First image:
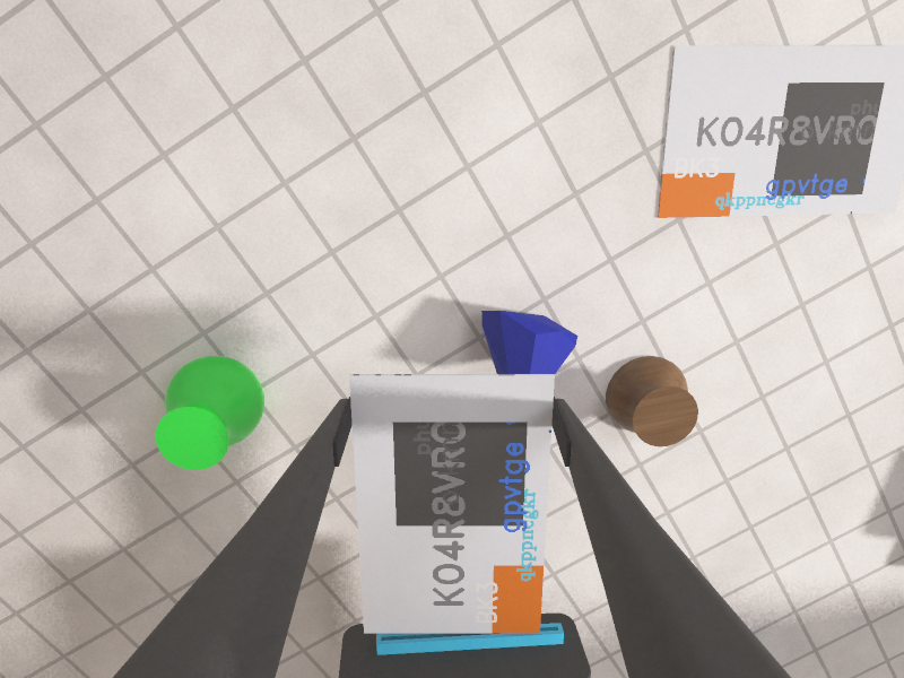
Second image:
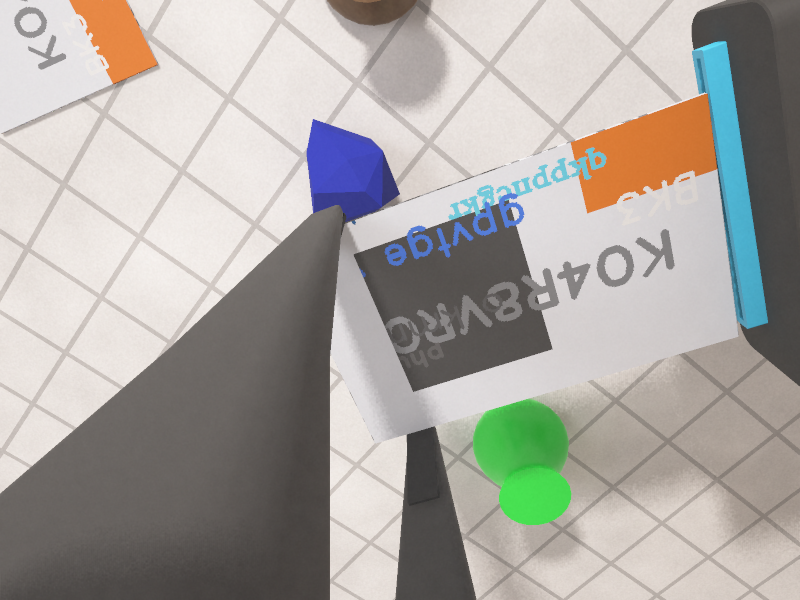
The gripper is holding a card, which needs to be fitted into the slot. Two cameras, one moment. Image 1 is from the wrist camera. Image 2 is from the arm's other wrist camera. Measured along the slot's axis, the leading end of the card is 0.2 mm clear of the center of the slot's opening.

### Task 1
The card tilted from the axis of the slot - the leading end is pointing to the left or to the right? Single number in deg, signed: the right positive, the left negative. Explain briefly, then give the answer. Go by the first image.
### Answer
Leading end at (452, 632)
50 mm back along its center line: (452, 492)
If it were straight, that would be at (452, 492)
The difference has a component of 0.0 px to the left
At about 3.55 px/mm, that's 0.0 / 3.55 = 0.0 mm
Its back end leans asin(0.0 / 50) = 0° that way
Answer: 0
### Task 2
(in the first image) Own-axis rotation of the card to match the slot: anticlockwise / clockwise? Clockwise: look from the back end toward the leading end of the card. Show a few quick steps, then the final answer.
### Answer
Across its leading end, its midline runs from (368, 632) to (535, 632)
Matched to the slot, that would run from (368, 637) to (534, 628)
So it's rolled about 4° clockwise
Answer: Anticlockwise
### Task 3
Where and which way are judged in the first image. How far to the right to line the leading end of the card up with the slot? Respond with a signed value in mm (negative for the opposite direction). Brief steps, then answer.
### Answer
Leading end at (452, 632), slot at (470, 633)
Gap along the axis ≈ 0.2 mm
Pushed straight in, it lands at (452, 633)
Its miss has a component of 18.4 px to the left
Scale that way ≈ 3.25 px/mm
Offset = 18.4 / 3.25 = 5.7 mm
Answer: 5.7
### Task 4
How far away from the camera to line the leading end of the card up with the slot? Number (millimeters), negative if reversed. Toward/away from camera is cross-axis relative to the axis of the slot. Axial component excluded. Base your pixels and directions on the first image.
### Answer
0.0
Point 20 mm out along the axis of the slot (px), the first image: (471, 580)
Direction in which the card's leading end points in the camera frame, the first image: [0.00, 0.94, 0.33]
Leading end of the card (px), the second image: (724, 225)
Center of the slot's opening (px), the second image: (721, 199)
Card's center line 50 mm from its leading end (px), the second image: (485, 303)
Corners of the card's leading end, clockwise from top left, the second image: (706, 99), (709, 100), (738, 331), (736, 329)
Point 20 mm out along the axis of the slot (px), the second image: (620, 233)
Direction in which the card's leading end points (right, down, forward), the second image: [0.94, -0.31, -0.15]
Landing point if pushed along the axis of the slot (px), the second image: (724, 225)
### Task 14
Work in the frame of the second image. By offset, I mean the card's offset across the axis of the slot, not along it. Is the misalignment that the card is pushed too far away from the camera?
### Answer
Yes
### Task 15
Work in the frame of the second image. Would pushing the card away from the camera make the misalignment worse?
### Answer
Yes
